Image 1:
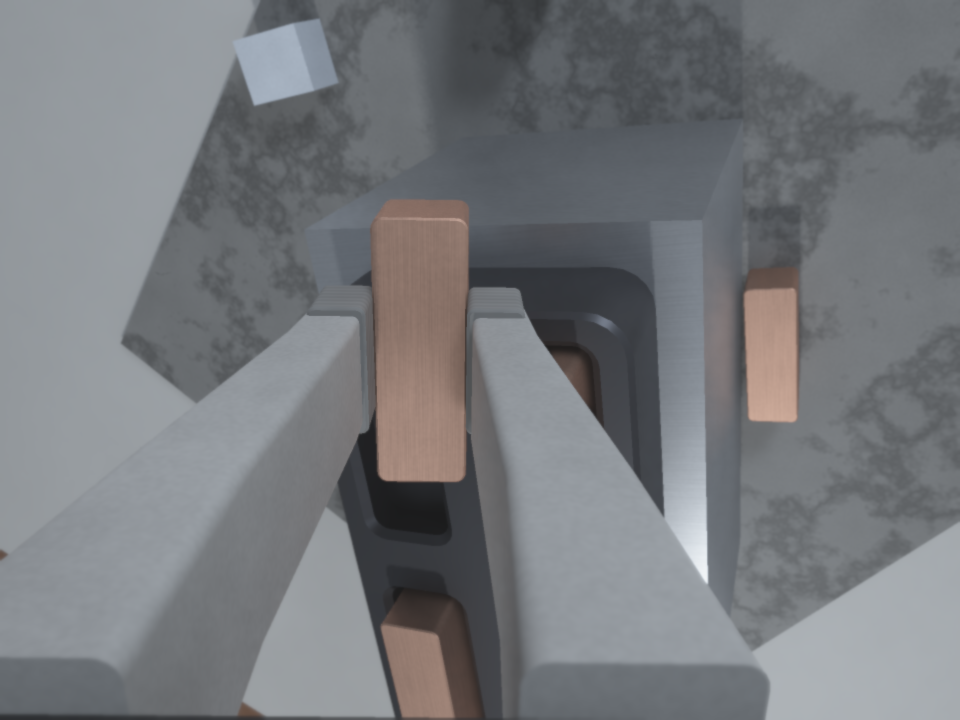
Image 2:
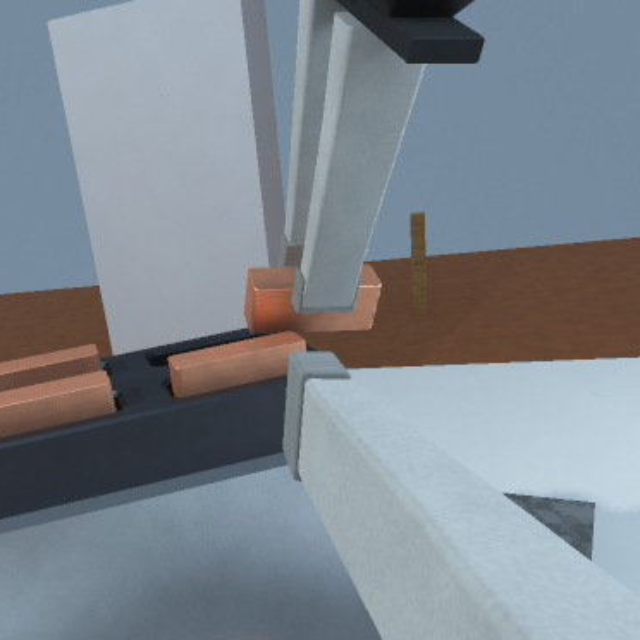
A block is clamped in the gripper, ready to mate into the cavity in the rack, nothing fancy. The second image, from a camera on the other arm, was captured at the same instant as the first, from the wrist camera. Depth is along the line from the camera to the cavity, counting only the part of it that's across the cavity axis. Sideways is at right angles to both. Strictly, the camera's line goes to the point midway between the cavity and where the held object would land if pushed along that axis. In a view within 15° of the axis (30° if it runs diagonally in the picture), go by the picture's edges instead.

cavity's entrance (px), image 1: (390, 445)
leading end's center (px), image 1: (427, 323)
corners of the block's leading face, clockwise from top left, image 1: (382, 198), (469, 200), (466, 436), (388, 435)
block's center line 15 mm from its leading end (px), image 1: (422, 347)
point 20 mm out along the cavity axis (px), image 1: (351, 492)
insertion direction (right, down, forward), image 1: [0.35, -0.44, 0.83]
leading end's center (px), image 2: (306, 320)
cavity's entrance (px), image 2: (212, 346)
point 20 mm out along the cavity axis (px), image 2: (206, 302)
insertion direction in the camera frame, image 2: [0.15, 0.92, 0.37]
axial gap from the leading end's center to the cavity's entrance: 8.8 mm
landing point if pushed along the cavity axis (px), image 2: (308, 340)
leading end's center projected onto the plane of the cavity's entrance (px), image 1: (443, 307)
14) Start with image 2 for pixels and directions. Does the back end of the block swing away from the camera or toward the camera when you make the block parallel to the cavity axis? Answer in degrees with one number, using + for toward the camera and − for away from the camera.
-19
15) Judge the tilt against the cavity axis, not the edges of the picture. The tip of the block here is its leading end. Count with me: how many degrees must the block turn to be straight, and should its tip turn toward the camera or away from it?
19 degrees, toward the camera.
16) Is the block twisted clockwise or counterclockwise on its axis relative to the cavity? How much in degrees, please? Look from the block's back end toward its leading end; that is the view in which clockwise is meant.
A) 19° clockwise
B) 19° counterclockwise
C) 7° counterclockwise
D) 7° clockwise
D
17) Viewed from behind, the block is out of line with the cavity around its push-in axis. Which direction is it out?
Clockwise
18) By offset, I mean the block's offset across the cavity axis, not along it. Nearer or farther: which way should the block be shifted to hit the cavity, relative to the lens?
Farther
